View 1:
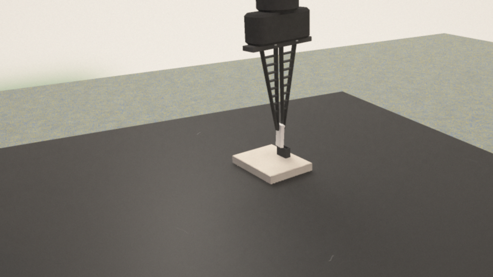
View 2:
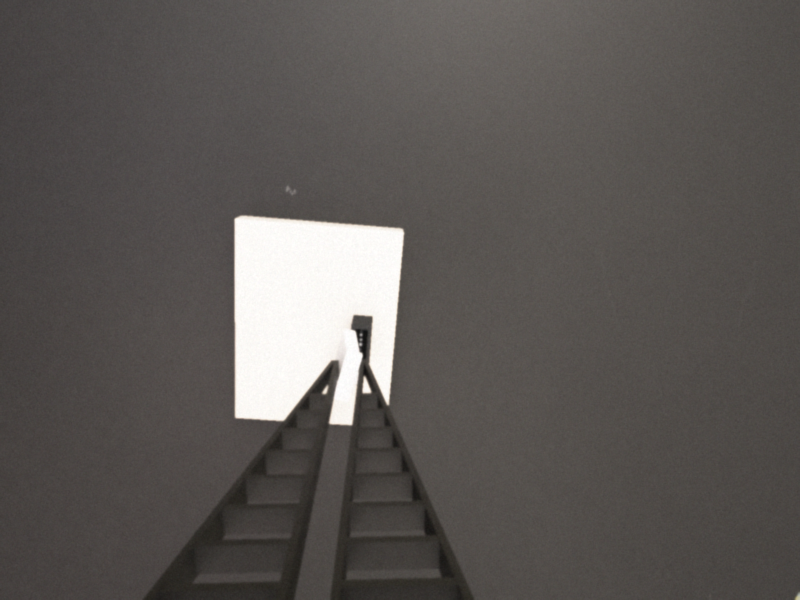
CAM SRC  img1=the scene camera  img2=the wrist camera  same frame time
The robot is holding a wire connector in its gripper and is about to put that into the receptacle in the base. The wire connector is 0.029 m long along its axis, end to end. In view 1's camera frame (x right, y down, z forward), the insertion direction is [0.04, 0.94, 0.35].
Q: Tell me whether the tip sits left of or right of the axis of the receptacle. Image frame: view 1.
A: left
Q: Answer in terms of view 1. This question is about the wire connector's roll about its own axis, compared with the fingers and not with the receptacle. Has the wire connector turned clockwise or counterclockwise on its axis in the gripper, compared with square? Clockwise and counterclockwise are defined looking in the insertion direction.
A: clockwise
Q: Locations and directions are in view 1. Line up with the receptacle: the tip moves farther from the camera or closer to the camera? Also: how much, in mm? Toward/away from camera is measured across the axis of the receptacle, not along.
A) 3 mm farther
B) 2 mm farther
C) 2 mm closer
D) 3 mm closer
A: A
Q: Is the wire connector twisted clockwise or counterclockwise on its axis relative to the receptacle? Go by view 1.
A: clockwise
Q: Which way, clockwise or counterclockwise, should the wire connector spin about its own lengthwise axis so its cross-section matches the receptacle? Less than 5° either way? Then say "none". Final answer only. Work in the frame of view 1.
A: counterclockwise
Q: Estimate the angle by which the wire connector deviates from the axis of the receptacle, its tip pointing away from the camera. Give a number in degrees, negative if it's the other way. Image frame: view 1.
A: -6
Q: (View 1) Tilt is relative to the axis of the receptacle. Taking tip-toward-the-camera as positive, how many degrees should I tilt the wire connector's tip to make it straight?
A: -6 degrees
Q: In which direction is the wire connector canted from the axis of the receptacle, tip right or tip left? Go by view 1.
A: left
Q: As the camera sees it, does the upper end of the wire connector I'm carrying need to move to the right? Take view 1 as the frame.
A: No
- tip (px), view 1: [279, 146]
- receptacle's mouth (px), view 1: [283, 146]
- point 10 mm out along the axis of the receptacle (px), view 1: [283, 139]
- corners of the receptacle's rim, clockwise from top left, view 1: [278, 145], [281, 144], [288, 147], [285, 148]
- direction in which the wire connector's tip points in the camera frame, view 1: [-0.02, 0.97, 0.25]
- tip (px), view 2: [344, 348]
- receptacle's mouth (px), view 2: [360, 348]
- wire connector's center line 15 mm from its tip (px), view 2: [345, 362]
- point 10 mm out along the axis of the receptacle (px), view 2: [358, 358]
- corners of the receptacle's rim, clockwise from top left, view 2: [354, 328], [368, 329], [365, 367], [352, 366]
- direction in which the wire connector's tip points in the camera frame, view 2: [-0.14, -0.24, 0.96]
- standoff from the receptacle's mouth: 2 mm
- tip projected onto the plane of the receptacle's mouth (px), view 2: [344, 346]
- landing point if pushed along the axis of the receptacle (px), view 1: [279, 147]
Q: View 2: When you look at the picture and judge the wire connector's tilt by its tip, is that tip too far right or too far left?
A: The tip is too far left.
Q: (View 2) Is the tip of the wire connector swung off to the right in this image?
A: No.
